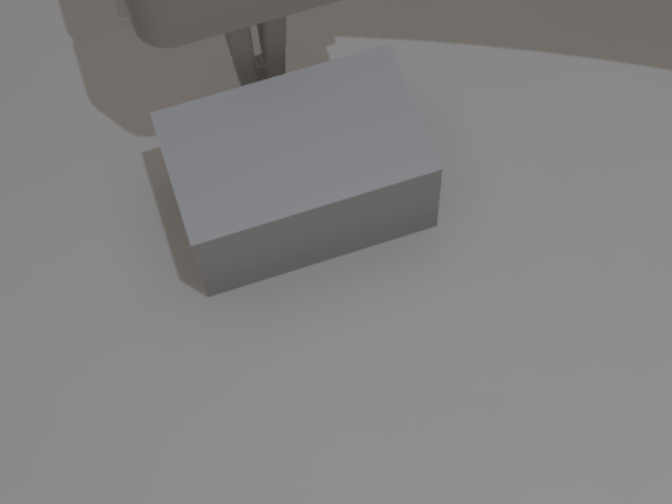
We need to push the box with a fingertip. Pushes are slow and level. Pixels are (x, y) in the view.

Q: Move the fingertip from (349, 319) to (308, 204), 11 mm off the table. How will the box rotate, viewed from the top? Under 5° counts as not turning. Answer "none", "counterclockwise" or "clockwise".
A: none
